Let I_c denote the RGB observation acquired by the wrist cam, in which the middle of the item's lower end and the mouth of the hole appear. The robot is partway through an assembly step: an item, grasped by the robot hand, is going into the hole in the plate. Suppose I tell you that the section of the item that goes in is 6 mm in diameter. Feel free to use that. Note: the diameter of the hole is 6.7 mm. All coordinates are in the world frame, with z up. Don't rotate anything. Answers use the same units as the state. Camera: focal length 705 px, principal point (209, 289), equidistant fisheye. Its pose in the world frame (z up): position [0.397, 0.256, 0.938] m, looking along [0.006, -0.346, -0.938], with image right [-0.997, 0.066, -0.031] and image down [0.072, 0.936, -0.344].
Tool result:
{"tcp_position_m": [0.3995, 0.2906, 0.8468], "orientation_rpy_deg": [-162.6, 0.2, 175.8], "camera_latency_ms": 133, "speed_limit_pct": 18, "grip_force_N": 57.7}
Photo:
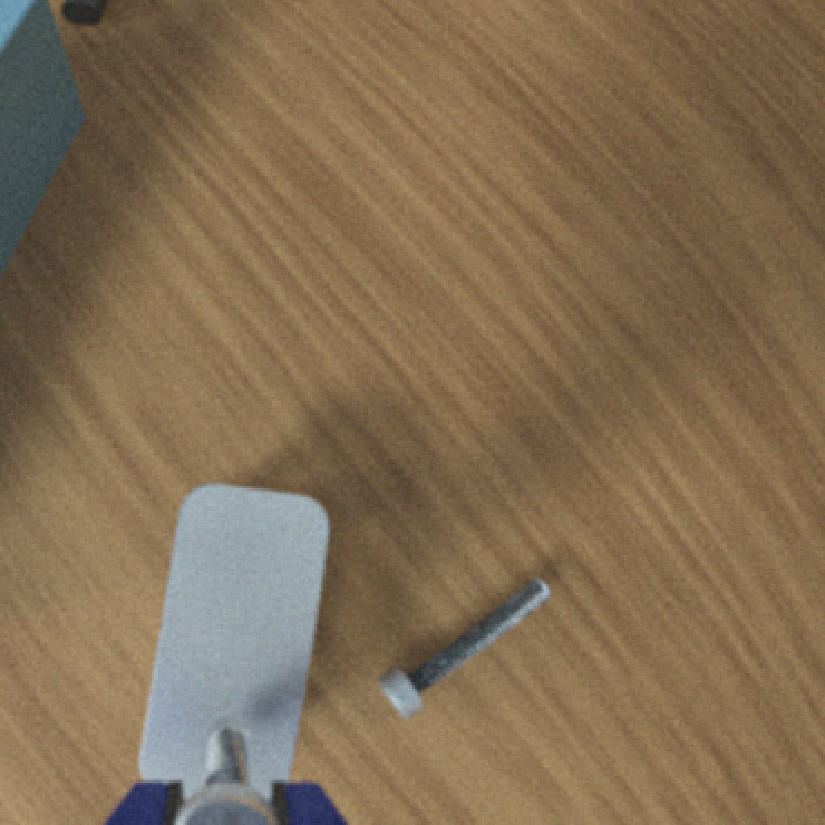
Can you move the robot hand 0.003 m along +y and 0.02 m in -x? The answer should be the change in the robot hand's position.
[-0.0200, 0.0030, 0.0000]

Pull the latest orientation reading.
[-162.6, 0.2, 175.8]
